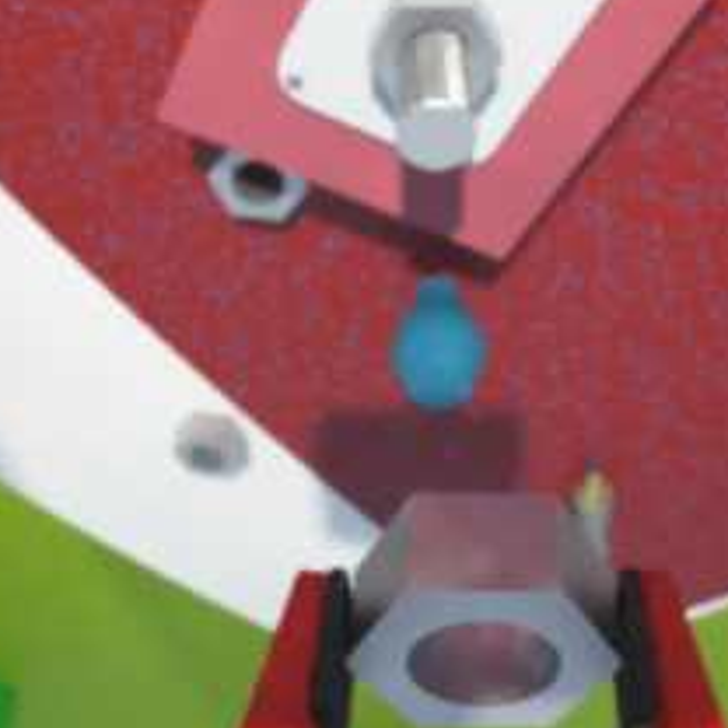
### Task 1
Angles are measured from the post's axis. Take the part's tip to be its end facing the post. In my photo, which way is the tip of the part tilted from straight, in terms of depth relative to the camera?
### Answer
Away from the camera
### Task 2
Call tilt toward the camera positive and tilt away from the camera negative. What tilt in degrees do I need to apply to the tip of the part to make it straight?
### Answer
+11°
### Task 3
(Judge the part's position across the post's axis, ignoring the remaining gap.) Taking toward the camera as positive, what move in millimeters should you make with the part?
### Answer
-2.0 mm
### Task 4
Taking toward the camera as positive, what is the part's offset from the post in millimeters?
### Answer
2.0 mm
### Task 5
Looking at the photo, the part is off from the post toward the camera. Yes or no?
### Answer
Yes
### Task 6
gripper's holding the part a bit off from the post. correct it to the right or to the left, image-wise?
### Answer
to the left
